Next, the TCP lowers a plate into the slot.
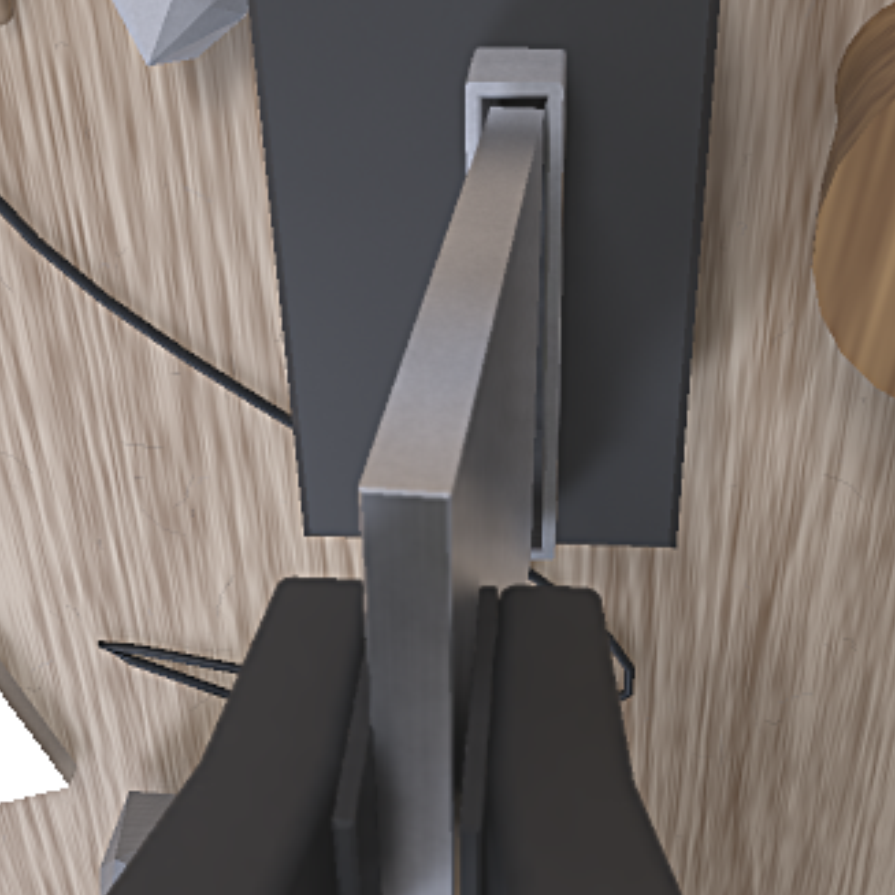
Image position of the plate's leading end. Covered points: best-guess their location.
(512, 353)

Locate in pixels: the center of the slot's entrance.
(514, 345)

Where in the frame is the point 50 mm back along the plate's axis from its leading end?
(461, 600)

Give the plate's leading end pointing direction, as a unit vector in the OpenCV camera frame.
[0.11, -0.53, 0.84]

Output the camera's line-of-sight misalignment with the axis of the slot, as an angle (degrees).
28°

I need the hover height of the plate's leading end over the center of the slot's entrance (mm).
2.6 mm

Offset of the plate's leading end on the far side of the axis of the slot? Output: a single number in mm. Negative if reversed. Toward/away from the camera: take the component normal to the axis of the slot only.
-0.4

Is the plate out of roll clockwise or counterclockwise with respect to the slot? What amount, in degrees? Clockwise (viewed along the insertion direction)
Clockwise, 1°

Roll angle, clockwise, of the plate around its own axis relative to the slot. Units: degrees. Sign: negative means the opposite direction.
1

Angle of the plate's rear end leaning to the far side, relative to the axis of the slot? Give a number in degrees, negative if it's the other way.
-1

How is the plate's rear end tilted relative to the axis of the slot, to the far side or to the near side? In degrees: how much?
Near side, 1°
